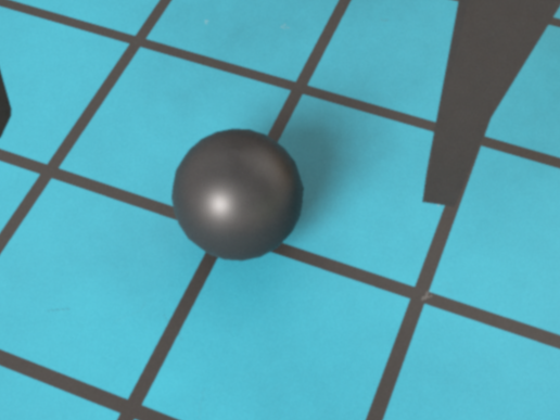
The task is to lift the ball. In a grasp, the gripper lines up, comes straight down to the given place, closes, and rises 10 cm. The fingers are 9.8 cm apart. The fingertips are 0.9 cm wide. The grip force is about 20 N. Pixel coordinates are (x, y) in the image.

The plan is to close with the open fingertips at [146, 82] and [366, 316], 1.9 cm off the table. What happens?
It's held firmly, and lifts cleanly.
